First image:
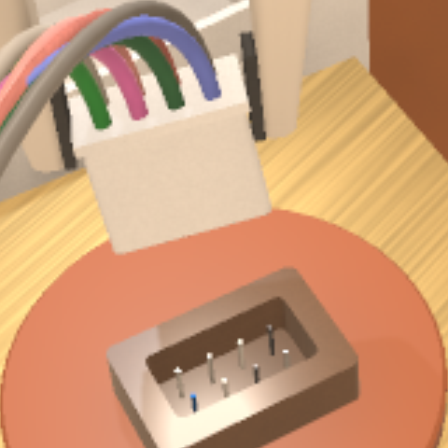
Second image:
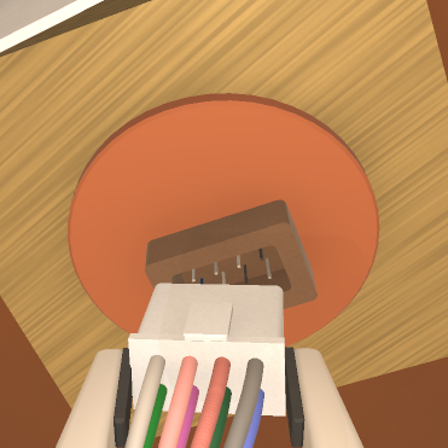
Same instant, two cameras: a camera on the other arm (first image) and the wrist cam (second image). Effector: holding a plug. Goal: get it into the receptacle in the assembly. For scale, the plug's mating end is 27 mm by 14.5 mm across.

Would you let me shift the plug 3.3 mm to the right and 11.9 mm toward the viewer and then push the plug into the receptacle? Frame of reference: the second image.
Not yet. That move goes the wrong way. Tilt the plug's tail end 6.9° to the right and 11.5° away from the viewer, pivoting on its leading end. Roll it 17.7° anticlockwise, as seen from its tail end. Shift the plug 3.3 mm to the right and 11.9 mm away from the viewer. Then slide it straight in.
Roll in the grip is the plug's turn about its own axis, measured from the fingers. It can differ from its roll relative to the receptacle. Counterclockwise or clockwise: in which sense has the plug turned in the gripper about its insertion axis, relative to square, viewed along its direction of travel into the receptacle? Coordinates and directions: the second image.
Counterclockwise
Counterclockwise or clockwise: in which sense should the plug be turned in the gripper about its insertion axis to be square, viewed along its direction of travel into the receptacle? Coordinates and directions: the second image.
Clockwise
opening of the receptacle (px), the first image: [231, 355]
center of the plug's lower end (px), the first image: [189, 209]
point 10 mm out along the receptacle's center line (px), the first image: [227, 319]
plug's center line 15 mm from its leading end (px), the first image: [168, 138]
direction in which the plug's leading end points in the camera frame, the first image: [0.20, 0.85, 0.49]
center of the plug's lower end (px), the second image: [219, 314]
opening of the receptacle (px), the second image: [231, 282]
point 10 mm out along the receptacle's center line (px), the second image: [233, 309]
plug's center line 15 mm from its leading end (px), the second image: [211, 354]
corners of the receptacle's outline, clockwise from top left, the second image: [169, 276], [274, 243], [293, 289], [191, 319]
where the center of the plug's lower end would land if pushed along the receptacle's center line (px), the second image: [216, 244]
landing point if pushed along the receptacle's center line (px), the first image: [202, 305]
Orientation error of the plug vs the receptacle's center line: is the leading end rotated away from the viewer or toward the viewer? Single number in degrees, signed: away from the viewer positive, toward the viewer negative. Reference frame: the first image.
-11.1
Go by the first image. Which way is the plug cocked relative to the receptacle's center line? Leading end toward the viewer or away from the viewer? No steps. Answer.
toward
